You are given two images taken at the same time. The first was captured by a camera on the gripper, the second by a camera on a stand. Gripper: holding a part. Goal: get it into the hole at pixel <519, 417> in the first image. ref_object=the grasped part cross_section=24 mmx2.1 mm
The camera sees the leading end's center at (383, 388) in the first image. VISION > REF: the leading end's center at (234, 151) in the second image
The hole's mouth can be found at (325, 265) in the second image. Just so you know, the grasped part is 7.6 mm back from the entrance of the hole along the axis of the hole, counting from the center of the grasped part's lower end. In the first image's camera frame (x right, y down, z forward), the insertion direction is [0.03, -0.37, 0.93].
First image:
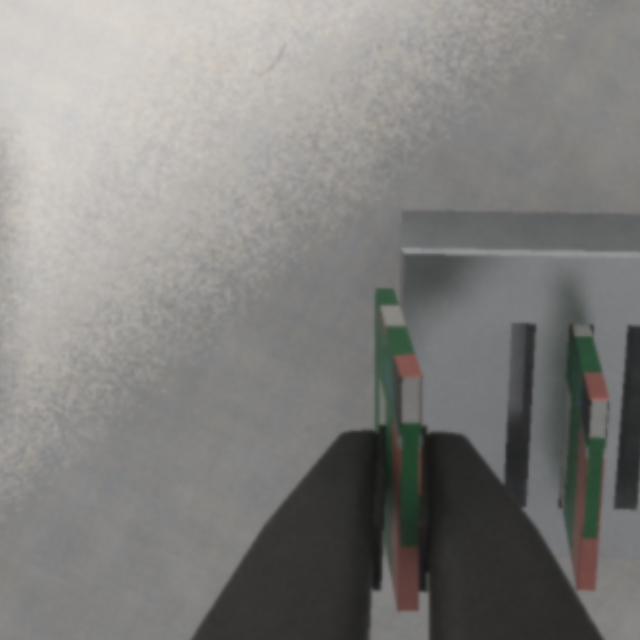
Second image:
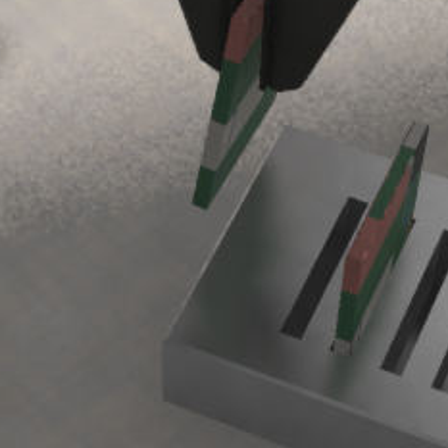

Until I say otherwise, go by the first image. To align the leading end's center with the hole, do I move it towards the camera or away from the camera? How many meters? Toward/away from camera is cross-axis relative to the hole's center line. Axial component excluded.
Away, 0.0083 m

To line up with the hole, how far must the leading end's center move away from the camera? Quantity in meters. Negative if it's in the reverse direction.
0.0083

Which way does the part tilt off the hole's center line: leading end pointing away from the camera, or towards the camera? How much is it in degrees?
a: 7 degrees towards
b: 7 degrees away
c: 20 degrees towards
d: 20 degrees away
b

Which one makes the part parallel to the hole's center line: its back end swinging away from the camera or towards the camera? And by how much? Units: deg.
Away, 7 degrees

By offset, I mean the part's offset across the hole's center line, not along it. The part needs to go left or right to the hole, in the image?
Right

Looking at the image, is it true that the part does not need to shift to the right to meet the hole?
No

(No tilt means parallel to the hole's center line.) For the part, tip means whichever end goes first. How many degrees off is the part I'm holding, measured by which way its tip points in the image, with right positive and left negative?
-6°
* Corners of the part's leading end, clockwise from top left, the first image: (375, 288), (393, 287), (391, 486), (373, 486)
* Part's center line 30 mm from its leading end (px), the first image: (407, 488)
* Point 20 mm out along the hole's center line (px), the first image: (530, 500)
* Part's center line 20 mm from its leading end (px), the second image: (260, 38)
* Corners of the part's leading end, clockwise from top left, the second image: (260, 95), (274, 101), (206, 211), (191, 205)
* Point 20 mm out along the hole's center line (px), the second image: (337, 167)
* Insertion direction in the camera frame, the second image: [-0.01, 0.59, 0.80]
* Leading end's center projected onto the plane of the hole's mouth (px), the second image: (232, 188)
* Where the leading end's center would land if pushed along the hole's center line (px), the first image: (384, 361)

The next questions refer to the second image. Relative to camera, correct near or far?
Near
